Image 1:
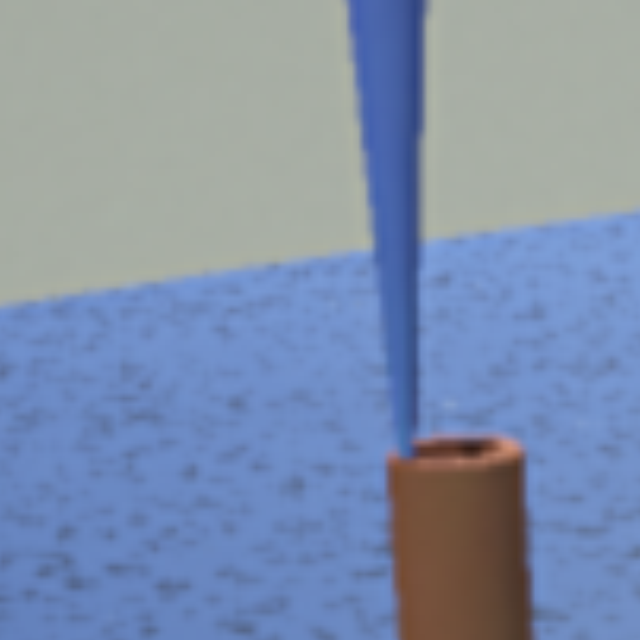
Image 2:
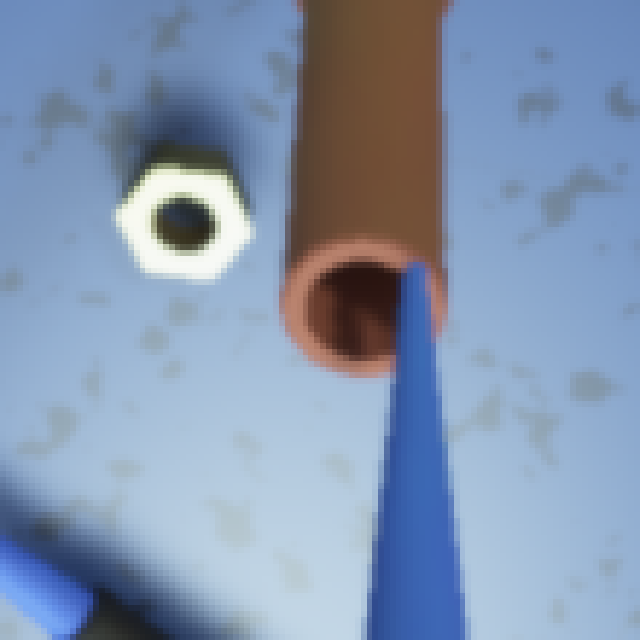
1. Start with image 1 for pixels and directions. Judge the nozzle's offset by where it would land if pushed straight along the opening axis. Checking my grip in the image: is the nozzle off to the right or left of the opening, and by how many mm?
Left, 4 mm
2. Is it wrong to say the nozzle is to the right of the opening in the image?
Yes
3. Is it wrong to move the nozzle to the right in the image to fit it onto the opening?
No
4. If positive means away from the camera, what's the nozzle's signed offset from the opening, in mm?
-3 mm
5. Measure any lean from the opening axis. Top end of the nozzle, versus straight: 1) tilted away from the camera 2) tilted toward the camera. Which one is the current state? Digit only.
1
